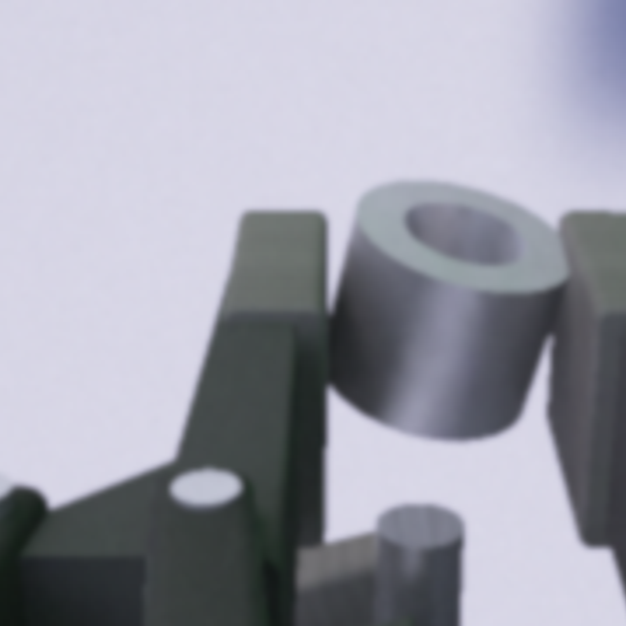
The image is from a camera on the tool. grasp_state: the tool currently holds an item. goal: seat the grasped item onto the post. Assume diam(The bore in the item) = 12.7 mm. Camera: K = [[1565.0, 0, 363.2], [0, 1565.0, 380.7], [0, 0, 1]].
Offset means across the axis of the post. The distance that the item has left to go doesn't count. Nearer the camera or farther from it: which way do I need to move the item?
Nearer the camera.
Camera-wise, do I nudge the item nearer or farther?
nearer
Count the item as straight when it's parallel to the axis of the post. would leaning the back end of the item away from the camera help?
yes
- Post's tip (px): (420, 524)
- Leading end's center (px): (422, 380)
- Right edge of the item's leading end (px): (524, 402)
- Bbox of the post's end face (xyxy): [376, 502, 465, 547]
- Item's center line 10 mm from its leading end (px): (445, 299)
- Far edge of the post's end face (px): (421, 502)
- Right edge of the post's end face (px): (465, 525)
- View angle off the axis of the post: 60°
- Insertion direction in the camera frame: [-0.01, 0.91, 0.42]
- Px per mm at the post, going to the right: 9.4
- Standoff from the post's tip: 15 mm
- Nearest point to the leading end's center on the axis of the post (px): (423, 400)
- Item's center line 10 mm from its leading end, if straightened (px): (424, 292)
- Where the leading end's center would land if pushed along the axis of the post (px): (419, 501)
